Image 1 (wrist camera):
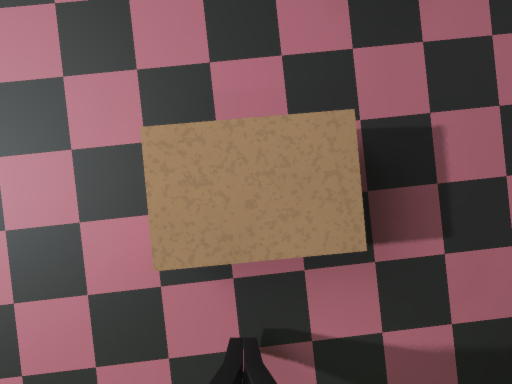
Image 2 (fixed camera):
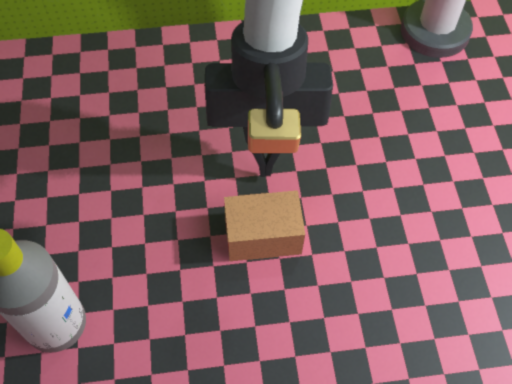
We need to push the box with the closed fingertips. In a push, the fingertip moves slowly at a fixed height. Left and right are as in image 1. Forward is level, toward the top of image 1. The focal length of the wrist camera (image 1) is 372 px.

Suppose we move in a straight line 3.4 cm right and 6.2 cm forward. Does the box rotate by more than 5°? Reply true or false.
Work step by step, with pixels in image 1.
The push goes from [243, 349] to [318, 211].
In image 1, it goes mostly up.
The center of mass is at [253, 189].
The push's line passes right of the center of mass.
Pushing up, right of the center of mass, turns it counterclockwise.
Answer: true
